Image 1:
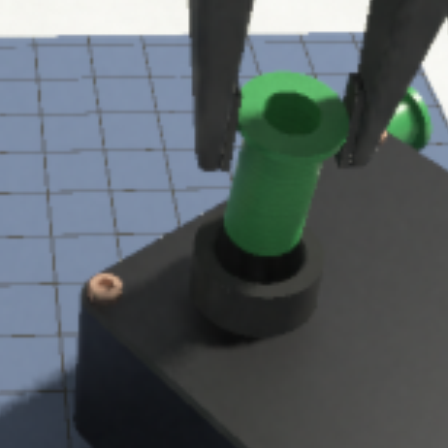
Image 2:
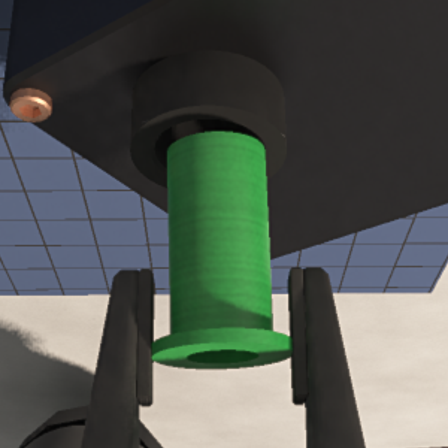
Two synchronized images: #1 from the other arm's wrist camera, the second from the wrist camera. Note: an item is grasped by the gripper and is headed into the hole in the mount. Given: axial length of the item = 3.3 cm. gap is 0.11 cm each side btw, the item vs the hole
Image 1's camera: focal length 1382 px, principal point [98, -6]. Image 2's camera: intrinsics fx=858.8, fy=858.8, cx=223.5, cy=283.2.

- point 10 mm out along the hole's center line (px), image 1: [264, 211]
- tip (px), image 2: [216, 153]
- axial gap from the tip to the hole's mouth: 2.8 mm
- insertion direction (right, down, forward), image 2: [-0.01, -0.90, 0.43]
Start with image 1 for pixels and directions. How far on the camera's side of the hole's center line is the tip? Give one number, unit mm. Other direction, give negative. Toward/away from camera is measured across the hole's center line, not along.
-4.4
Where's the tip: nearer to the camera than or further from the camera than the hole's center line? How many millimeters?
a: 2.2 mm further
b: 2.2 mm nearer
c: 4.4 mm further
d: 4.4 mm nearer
c
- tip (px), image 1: [262, 224]
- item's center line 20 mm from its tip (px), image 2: [219, 274]
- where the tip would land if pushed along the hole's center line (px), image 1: [261, 234]
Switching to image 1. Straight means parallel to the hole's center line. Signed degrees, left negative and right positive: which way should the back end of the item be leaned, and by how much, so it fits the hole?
-4°
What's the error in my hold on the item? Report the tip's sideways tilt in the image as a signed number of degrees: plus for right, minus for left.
-4°
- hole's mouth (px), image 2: [208, 153]
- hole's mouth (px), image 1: [259, 249]
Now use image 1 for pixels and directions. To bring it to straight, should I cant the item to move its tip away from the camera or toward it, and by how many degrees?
Tip toward the camera, 9°
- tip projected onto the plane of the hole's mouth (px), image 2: [215, 138]
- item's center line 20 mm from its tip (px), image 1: [280, 158]
